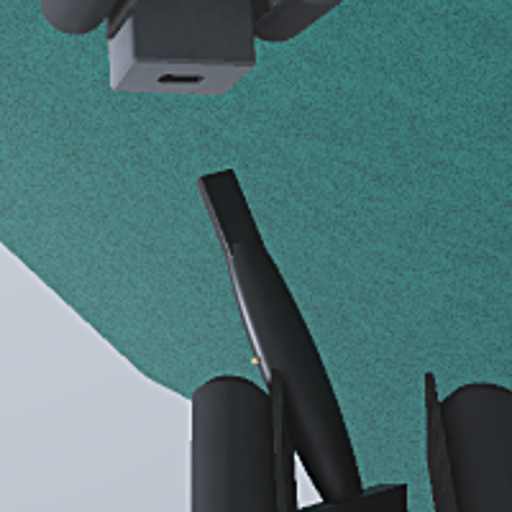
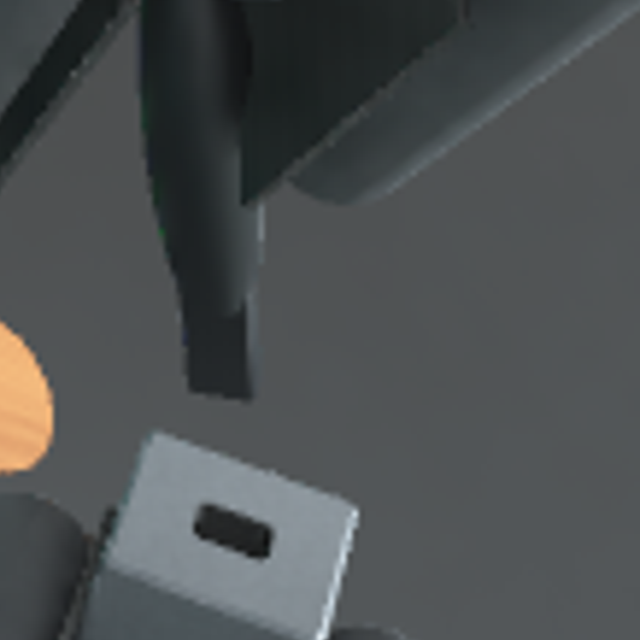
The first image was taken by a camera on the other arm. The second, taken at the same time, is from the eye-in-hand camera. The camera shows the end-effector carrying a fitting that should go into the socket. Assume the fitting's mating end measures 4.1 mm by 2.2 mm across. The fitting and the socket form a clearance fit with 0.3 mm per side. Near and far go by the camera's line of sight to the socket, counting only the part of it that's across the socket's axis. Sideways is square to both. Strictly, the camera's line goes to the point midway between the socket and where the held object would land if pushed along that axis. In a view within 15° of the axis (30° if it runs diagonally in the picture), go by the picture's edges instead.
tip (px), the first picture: (214, 174)
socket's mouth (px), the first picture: (180, 79)
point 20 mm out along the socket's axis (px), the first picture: (191, 259)
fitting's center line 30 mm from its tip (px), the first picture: (328, 460)
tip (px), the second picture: (224, 384)
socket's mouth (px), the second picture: (233, 530)
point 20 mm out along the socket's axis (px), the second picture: (324, 318)
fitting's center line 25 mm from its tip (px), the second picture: (197, 77)
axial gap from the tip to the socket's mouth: 10.5 mm
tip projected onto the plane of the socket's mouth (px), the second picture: (183, 490)
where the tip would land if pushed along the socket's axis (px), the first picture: (207, 84)

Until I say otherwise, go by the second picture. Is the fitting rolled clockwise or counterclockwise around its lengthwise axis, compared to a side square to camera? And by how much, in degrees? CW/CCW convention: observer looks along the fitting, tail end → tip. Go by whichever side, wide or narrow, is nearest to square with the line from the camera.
Hard to tell from this view: probably between 38 degrees clockwise and 9 degrees clockwise. I'd look again from closer, or from another side.

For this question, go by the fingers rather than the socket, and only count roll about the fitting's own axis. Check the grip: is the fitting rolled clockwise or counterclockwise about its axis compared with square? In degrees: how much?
Unclear from this view: somewhere between 42 degrees clockwise and 14 degrees clockwise. I'd look again from closer, or from another side.

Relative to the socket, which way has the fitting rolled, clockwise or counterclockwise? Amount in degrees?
Hard to tell from this view: somewhere between 8 degrees clockwise and 21 degrees counterclockwise. I'd look again from closer, or from another side.
